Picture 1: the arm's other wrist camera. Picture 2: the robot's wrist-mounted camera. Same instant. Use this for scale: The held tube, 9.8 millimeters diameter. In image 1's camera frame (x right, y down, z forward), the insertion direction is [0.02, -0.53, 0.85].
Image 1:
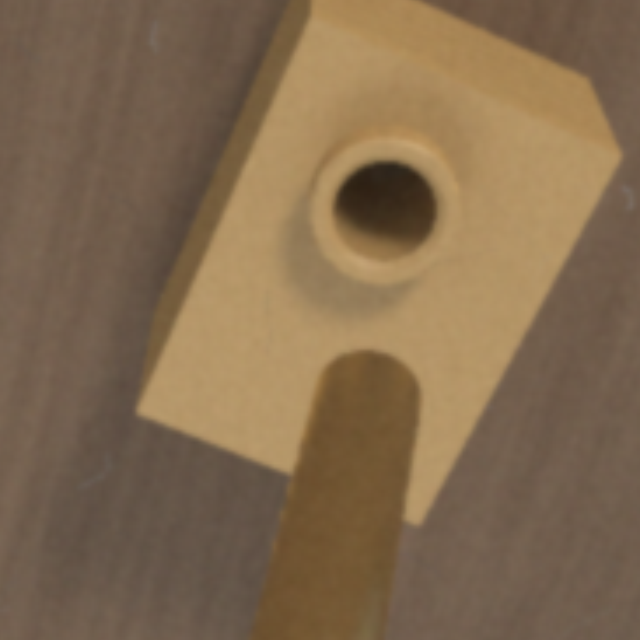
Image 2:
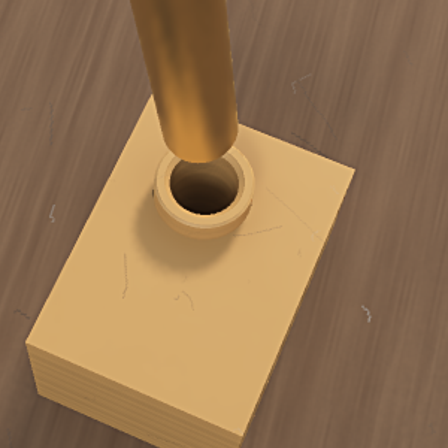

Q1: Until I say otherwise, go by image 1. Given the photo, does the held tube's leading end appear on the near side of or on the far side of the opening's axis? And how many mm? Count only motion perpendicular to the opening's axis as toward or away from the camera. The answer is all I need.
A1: Far side, 6.4 mm
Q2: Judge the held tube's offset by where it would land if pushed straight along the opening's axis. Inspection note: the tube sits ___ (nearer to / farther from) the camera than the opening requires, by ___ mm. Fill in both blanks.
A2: Farther from, 6.4 mm
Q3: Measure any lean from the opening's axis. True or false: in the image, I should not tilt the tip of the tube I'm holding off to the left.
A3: False
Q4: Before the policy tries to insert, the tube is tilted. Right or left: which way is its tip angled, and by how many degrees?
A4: Right, 7 degrees
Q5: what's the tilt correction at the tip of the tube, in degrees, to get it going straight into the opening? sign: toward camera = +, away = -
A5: -3°
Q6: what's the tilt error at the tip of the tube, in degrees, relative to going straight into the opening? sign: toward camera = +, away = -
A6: +3°
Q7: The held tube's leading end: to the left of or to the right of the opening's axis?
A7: Left
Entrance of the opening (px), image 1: (385, 214)
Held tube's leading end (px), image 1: (367, 398)
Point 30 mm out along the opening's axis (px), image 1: (396, 332)
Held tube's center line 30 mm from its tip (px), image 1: (328, 585)
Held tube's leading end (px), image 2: (200, 127)
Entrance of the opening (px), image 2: (204, 181)
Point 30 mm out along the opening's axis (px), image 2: (217, 80)
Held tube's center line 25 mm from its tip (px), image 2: (183, 31)
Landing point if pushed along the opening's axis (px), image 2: (189, 221)
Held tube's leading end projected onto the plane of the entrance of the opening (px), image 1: (360, 277)
